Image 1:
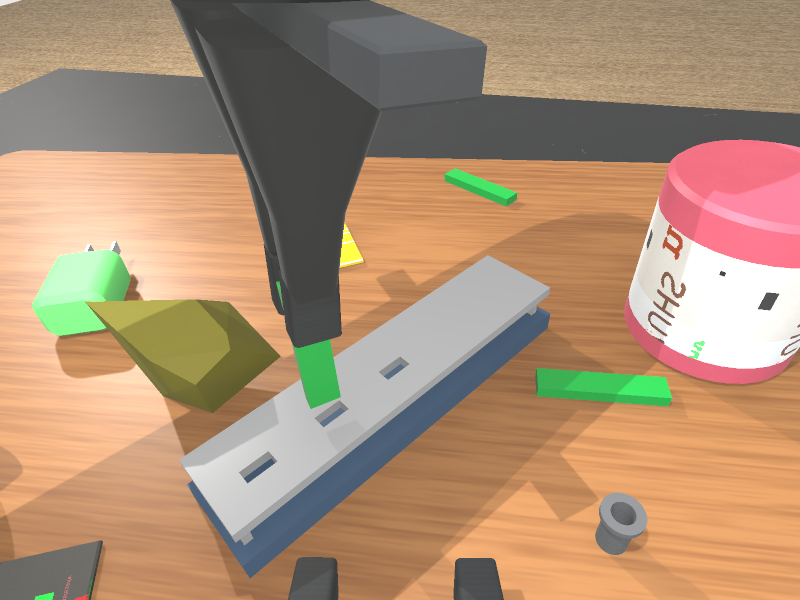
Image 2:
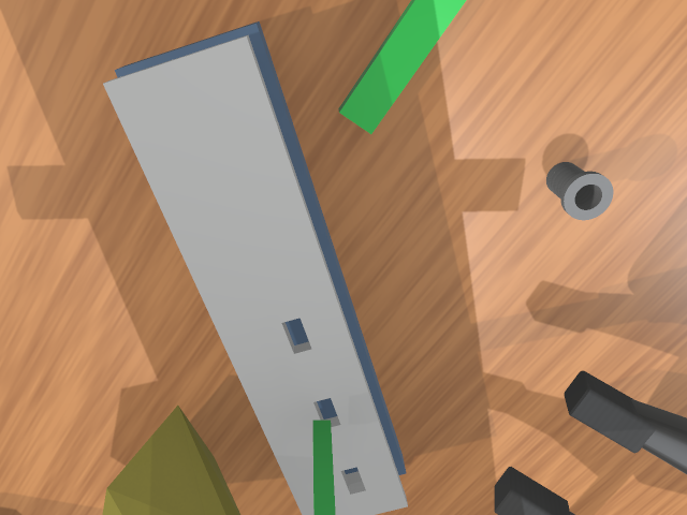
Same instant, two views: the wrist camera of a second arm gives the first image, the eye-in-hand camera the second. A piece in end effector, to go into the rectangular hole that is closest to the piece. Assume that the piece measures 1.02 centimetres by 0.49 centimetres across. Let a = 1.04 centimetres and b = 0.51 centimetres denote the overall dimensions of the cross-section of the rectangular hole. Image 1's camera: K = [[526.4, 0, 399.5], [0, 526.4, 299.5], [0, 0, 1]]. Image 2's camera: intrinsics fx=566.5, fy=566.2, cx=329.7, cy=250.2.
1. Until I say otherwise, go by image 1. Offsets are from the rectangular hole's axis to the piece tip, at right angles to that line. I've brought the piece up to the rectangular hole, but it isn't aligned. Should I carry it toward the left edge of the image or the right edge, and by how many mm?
The right edge, 2 mm
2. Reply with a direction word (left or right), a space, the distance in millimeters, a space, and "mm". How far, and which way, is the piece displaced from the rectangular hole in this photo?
left 2 mm
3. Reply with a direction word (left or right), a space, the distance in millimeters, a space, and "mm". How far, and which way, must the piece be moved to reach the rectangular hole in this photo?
right 2 mm
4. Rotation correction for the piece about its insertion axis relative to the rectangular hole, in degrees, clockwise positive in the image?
-17
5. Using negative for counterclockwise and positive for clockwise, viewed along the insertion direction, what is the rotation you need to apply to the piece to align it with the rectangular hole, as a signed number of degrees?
-17°
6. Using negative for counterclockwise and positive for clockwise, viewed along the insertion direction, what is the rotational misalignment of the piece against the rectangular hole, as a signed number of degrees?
+17°
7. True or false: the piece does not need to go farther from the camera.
True
